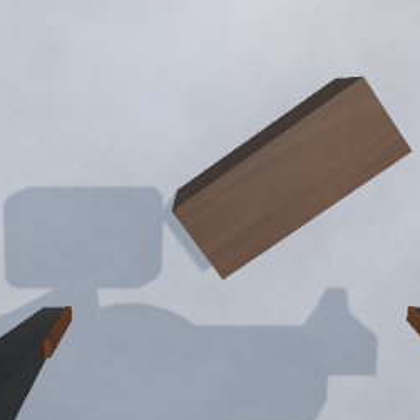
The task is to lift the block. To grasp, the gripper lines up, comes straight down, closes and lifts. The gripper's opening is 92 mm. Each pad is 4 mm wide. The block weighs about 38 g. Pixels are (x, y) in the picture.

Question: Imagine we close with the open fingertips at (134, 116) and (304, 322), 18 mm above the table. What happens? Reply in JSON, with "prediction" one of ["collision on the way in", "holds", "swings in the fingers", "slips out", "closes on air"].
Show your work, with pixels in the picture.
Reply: Way in: clear.
The fingers overlap it by 16 mm from their tips.
Width at the pads: 26 mm
Once gripped, the pads press on it head-on.
Weight: about 38 g
Center of mass: (282, 172), 27 mm horizontally from the middle of where it's gripped
The pads can hold that.
Answer: {"prediction": "holds"}
